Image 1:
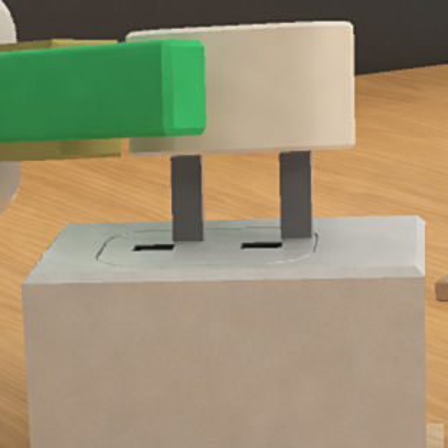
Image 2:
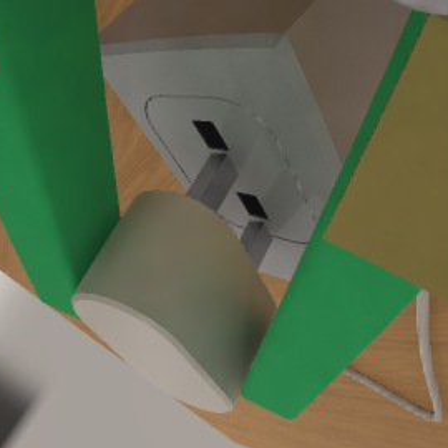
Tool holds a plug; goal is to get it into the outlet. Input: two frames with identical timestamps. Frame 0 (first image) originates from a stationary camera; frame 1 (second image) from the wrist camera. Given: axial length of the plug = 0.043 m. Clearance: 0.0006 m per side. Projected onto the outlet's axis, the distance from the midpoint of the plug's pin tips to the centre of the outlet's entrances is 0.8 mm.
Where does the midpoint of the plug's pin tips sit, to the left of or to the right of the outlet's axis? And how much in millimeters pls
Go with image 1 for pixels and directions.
Right, 7.2 mm
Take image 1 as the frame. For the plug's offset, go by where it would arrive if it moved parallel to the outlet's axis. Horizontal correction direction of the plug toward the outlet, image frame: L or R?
L
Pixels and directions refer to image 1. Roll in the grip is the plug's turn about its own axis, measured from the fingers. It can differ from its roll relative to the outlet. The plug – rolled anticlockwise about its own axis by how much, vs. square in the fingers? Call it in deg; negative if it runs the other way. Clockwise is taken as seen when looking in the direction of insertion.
30.8
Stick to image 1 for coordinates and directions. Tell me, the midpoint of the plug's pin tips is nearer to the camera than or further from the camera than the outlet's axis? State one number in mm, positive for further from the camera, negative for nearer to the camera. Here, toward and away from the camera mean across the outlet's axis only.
-0.4
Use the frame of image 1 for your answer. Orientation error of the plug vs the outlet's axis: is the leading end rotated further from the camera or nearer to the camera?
Nearer
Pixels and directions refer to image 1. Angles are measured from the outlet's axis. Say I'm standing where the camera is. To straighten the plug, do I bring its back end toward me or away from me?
Toward
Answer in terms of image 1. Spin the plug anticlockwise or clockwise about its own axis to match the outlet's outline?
Anticlockwise
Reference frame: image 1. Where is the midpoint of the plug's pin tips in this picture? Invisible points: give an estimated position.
(242,241)
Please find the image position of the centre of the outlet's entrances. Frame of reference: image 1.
(207,246)
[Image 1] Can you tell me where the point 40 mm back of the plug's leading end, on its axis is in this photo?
(238,44)
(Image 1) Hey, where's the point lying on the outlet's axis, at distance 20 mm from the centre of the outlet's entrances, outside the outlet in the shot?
(204,149)
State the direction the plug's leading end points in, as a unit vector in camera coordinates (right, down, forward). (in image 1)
[0.04, 0.99, 0.12]
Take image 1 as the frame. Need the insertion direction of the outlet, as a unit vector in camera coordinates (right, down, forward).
[0.07, 0.96, 0.28]
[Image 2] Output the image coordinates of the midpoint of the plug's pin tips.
(245,197)
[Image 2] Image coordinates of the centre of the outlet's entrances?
(232,172)
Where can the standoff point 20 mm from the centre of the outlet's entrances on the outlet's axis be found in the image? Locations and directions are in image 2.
(180,241)
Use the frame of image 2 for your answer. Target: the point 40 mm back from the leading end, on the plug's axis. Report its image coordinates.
(162,348)
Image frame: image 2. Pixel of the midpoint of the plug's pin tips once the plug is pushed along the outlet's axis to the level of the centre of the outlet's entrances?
(247,194)
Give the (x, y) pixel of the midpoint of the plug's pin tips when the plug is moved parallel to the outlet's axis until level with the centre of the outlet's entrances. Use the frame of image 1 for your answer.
(243,245)
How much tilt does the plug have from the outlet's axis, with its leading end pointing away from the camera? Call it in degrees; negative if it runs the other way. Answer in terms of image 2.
7.1
